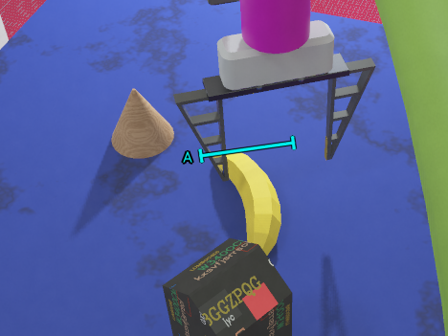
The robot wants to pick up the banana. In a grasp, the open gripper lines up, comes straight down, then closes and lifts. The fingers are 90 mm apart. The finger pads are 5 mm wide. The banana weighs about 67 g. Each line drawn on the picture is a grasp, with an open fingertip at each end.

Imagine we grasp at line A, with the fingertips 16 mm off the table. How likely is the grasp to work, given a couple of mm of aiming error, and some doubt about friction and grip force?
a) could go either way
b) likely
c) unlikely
c
